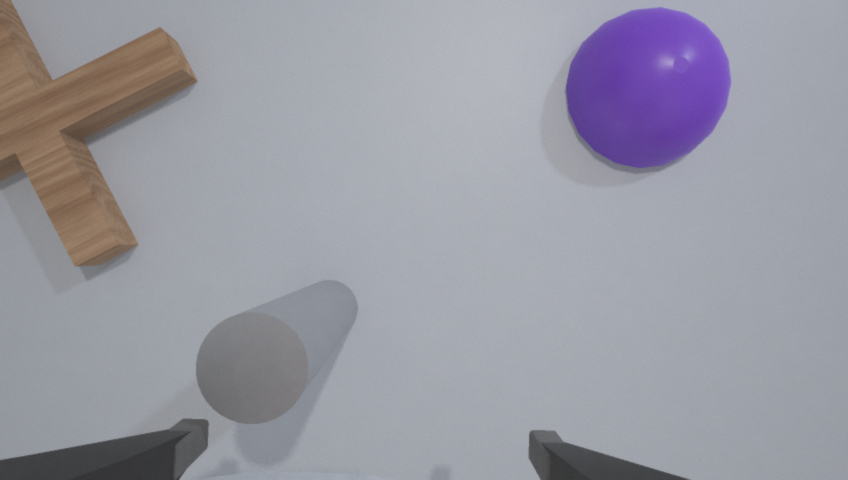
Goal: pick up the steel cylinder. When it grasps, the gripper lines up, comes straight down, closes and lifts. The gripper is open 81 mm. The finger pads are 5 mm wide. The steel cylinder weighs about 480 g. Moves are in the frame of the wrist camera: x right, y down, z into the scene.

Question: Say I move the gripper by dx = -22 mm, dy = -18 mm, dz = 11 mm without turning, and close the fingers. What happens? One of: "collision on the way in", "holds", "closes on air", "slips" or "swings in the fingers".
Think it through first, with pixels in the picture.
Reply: Open fingertips: [145, 354] and [441, 364]
Their height above the table: 94 mm
Way in: clear.
The fingers overlap it by 23 mm from their tips.
Width at the pads: 26 mm
Once gripped, the pads press on it head-on.
Weight: about 480 g
Center of mass: [302, 328], 3 mm horizontally from the middle of where it's gripped
The pads can hold that.
Answer: holds
